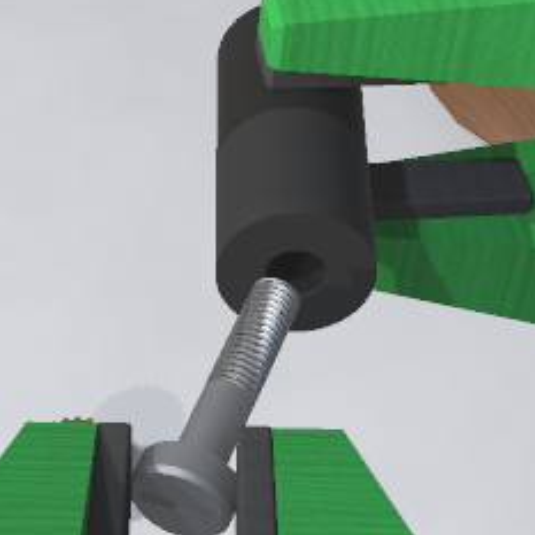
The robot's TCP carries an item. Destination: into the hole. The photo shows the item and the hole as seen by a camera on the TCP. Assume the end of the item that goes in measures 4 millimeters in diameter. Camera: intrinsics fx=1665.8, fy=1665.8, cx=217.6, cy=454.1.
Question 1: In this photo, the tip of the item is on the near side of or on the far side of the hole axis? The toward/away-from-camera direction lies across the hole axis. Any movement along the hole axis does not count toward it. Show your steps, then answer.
Tip at (276, 295), hole at (296, 274)
Gap along the axis ≈ 14.0 mm
Pushed straight in, it lands at (273, 176)
Its miss has a component of 98.6 px to the near side
Scale that way ≈ 8.98 px/mm
Offset = 98.6 / 8.98 = 11.0 mm
Answer: Near side
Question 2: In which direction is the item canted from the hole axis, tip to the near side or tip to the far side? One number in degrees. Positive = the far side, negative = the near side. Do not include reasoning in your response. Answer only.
-1
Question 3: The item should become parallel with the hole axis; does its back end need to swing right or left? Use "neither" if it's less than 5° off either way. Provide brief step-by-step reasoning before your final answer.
Tip at (276, 295)
20 mm back along its center line: (185, 489)
If it were straight, that would be at (282, 497)
The difference has a component of 97.0 px left
At about 14.49 px/mm, that's 97.0 / 14.49 = 6.7 mm
Its back end leans asin(6.7 / 20) = 20° that way, so its tip points right
Answer: Right
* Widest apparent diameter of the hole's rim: 64 px
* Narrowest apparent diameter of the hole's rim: 47 px
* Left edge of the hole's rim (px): (264, 275)
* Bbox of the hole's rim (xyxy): [264, 250, 328, 297]
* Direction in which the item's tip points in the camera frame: [0.34, -0.73, 0.59]
